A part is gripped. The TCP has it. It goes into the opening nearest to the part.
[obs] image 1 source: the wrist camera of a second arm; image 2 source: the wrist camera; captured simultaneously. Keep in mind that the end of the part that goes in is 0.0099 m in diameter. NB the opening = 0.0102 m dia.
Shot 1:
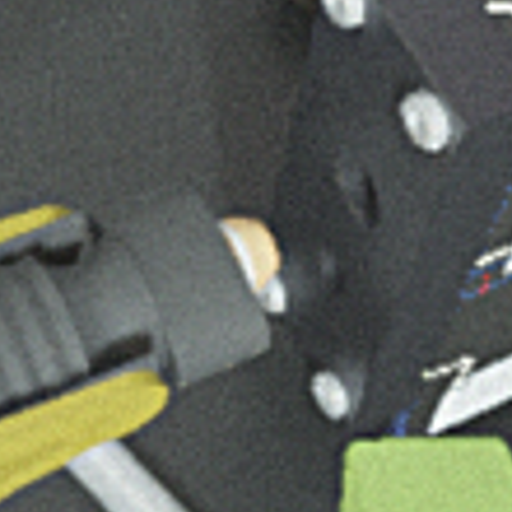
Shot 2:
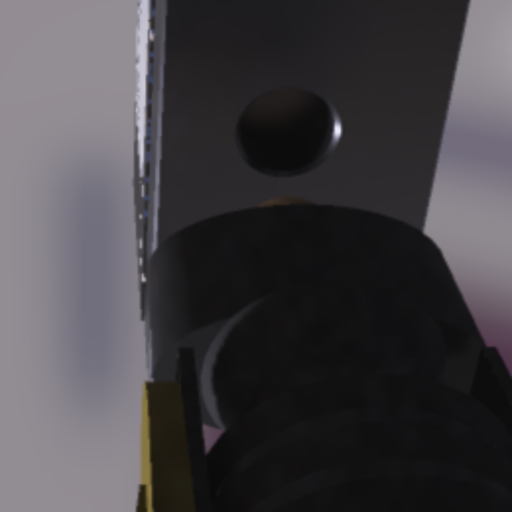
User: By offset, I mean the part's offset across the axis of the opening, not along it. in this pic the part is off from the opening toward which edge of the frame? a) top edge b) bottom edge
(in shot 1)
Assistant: b
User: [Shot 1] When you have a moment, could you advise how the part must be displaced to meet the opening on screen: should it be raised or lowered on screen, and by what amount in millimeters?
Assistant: Raised, 2.2 mm
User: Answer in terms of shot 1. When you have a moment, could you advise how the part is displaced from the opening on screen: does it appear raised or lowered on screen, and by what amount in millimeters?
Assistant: Lowered, 2.2 mm
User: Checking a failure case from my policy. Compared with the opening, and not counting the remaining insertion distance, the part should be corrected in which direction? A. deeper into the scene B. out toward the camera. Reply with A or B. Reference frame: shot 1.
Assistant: A
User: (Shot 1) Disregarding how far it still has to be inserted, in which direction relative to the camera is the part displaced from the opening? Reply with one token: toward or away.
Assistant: toward
